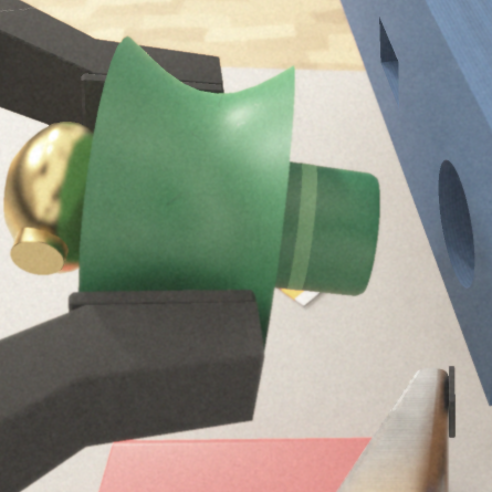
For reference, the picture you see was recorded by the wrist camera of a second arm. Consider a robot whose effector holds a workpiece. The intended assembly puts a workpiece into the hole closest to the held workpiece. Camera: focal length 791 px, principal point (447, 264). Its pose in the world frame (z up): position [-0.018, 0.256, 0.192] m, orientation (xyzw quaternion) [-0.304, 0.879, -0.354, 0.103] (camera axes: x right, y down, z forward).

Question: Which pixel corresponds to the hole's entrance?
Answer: (455, 224)

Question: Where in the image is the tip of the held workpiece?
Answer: (367, 235)

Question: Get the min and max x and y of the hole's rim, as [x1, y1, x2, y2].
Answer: [438, 159, 474, 287]

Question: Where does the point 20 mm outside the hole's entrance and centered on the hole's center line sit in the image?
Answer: (331, 245)

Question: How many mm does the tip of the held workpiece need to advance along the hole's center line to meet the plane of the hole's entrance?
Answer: 13.9 mm

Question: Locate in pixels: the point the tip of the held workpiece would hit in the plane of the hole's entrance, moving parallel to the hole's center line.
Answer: (452, 221)

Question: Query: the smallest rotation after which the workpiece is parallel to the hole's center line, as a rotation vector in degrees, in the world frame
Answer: [-11, 8, 10]

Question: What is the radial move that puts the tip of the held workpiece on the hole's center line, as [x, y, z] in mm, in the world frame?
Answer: [-1.3, 1.0, 0.8]

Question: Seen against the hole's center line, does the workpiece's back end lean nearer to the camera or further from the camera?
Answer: nearer

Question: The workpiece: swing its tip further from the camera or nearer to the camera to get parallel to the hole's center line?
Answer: nearer

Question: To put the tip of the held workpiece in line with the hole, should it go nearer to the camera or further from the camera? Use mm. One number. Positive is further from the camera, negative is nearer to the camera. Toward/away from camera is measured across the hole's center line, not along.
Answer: -1.7

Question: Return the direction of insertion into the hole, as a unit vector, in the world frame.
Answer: [-0.60, -0.80, 0.00]

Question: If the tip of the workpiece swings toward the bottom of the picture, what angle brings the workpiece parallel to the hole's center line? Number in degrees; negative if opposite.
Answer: -16.5

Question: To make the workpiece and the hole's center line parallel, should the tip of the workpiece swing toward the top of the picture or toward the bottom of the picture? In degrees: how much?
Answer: up, 16.5 deg

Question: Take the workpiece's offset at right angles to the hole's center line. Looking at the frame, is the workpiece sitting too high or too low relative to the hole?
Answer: Too high

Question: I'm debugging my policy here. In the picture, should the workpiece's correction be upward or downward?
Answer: Downward
